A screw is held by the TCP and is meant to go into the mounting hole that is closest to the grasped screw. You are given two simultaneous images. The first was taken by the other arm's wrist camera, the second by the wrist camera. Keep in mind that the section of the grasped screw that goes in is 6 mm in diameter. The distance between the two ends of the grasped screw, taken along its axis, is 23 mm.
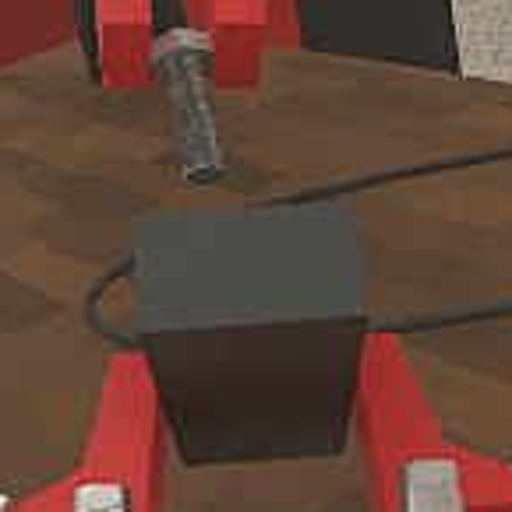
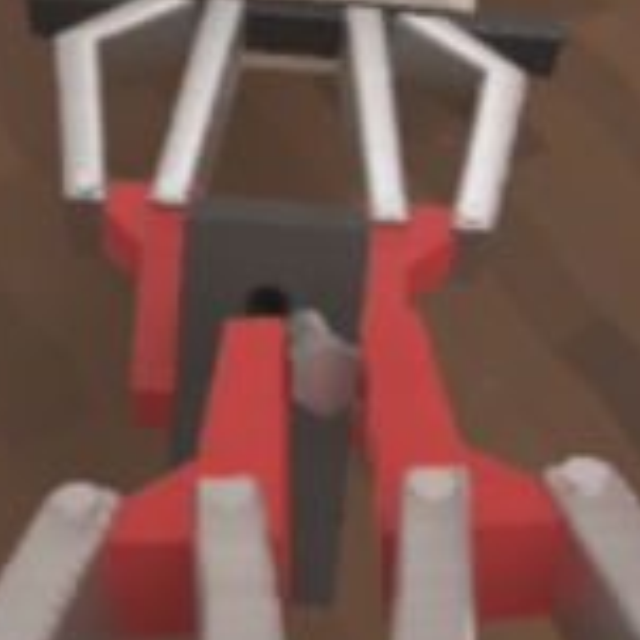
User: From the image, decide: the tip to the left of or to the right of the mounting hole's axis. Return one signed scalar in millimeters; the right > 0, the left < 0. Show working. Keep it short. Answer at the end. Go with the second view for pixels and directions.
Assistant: Tip at (304, 329), mounting hole at (267, 309)
Gap along the axis ≈ 12.2 mm
Pushed straight in, it lands at (304, 305)
Its miss has a component of 37.4 px to the right
Scale that way ≈ 6.65 px/mm
Offset = 37.4 / 6.65 = 5.6 mm
=> 5.6
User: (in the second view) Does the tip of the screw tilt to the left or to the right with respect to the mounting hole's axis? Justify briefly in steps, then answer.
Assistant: Tip at (304, 329)
20 mm back along its center line: (323, 372)
If it were straight, that would be at (305, 376)
The difference has a component of 17.7 px to the right
At about 7.9 px/mm, that's 17.7 / 7.9 = 2.2 mm
Its back end leans asin(2.2 / 20) = 6° that way, so its tip points to the left
=> left
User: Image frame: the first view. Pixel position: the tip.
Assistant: (205, 176)
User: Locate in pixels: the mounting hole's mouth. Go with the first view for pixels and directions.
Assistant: (251, 253)
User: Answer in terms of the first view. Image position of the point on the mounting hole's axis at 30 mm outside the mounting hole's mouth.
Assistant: (236, 76)
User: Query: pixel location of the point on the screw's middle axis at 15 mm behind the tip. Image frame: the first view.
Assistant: (188, 89)
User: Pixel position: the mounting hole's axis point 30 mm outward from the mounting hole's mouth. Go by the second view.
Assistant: (261, 375)
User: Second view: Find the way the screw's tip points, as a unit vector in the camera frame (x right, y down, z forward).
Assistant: [-0.10, -0.13, 0.99]
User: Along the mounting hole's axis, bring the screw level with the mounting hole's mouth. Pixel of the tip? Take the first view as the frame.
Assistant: (209, 253)
